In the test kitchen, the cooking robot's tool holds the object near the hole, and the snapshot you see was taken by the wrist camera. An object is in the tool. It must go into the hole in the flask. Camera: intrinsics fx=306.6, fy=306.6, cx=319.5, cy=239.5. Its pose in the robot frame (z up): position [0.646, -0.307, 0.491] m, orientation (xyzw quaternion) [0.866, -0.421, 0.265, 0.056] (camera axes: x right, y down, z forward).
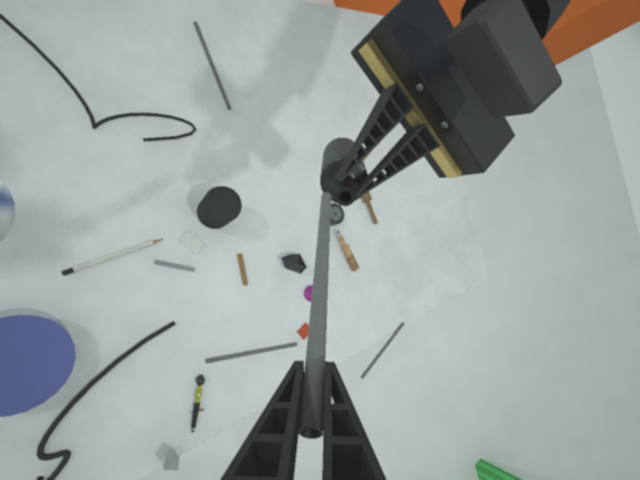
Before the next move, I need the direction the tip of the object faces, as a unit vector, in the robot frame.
[0.79, 0.06, -0.61]

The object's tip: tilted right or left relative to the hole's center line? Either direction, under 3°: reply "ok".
ok

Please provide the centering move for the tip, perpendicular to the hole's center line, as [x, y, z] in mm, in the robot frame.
[4.3, -12.7, 4.8]

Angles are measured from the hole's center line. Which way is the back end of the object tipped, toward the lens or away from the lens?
Away from the lens

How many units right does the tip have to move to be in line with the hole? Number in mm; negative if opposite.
13

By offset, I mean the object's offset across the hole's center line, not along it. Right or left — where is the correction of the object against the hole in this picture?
Right

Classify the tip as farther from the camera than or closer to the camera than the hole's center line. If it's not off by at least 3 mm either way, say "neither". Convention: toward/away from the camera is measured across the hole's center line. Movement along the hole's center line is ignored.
closer

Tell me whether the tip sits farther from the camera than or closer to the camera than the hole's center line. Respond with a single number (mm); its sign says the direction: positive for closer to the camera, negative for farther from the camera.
5

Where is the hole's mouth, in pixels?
(345, 196)

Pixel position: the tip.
(326, 196)

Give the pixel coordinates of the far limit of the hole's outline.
(345, 202)

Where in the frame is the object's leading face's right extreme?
(331, 196)

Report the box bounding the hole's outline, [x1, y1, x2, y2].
[339, 190, 351, 202]

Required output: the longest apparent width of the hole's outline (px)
12

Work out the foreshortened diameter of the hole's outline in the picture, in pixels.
12

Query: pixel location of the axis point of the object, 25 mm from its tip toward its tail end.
(325, 215)

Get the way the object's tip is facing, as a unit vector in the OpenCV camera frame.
[0.05, -0.56, 0.83]

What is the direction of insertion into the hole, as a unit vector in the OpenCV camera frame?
[0.04, -0.48, 0.88]

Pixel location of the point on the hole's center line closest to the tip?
(346, 203)

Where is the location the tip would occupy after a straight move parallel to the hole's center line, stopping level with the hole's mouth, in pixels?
(326, 190)
